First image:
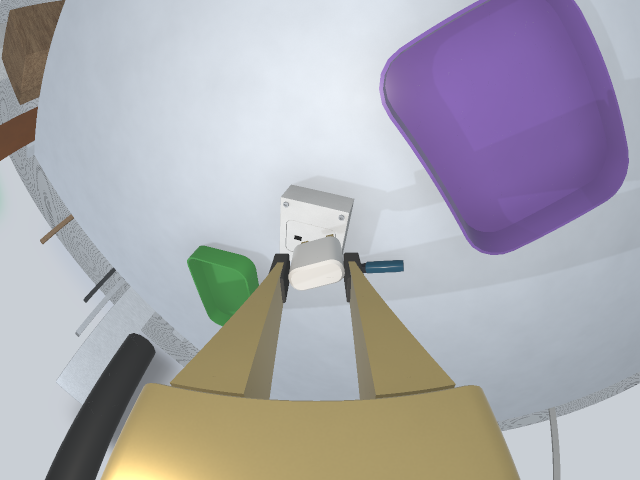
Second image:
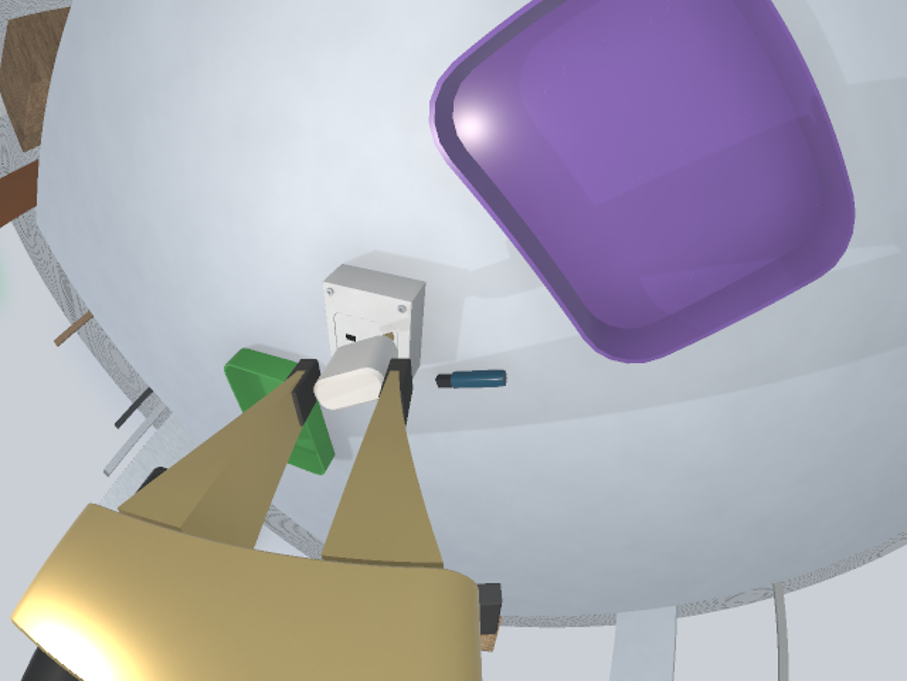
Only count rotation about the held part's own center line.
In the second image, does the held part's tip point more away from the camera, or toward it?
away

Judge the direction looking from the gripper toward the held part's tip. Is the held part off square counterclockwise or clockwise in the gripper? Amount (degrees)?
counterclockwise, 16°

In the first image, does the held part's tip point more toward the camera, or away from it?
away
